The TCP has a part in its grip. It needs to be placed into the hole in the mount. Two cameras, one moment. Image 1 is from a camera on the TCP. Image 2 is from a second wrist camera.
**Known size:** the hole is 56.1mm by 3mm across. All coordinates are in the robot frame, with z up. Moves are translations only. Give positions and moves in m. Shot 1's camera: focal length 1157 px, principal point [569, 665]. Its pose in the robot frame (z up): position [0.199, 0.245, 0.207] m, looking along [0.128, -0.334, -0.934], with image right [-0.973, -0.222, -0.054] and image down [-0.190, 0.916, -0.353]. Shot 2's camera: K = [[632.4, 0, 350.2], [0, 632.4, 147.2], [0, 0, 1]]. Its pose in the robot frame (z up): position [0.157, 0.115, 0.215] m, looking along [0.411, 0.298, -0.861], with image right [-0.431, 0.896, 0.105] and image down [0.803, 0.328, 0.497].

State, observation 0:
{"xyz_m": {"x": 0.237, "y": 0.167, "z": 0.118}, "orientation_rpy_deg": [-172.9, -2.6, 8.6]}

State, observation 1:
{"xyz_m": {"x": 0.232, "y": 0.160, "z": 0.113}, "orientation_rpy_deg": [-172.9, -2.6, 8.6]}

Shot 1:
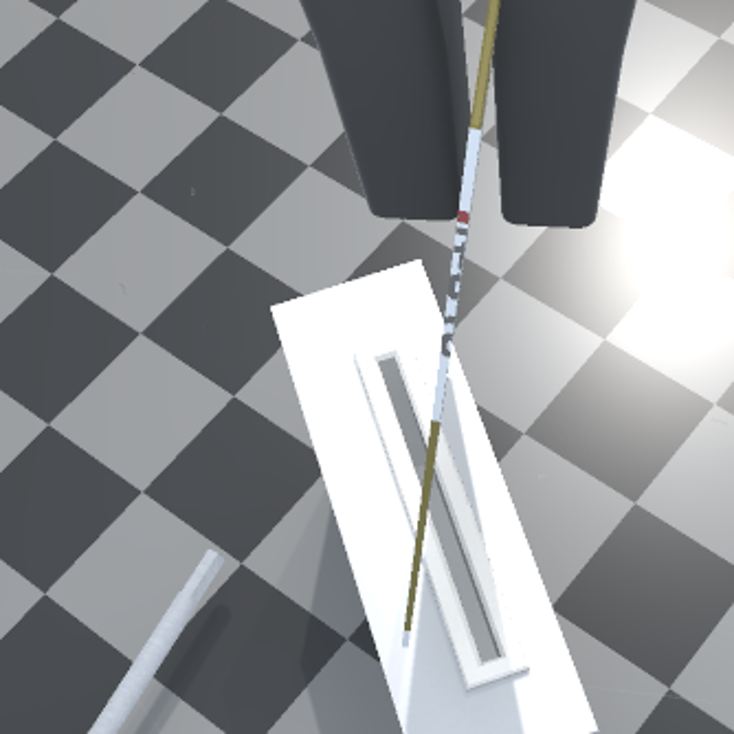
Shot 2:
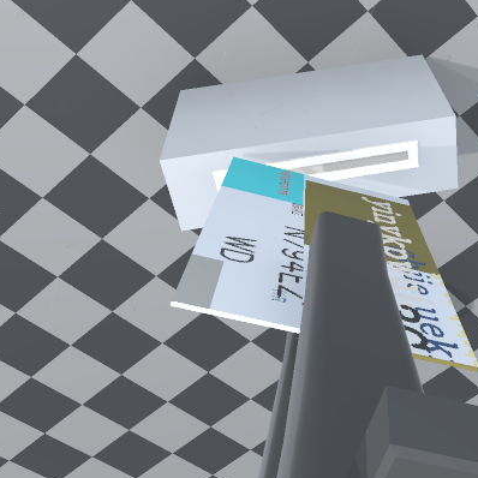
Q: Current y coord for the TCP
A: 0.160 m
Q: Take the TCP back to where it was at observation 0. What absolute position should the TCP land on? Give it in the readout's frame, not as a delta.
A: {"x": 0.237, "y": 0.167, "z": 0.118}
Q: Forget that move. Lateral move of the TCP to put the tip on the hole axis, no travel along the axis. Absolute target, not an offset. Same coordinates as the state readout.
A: {"x": 0.232, "y": 0.159, "z": 0.113}
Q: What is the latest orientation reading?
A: [-172.9, -2.6, 8.6]
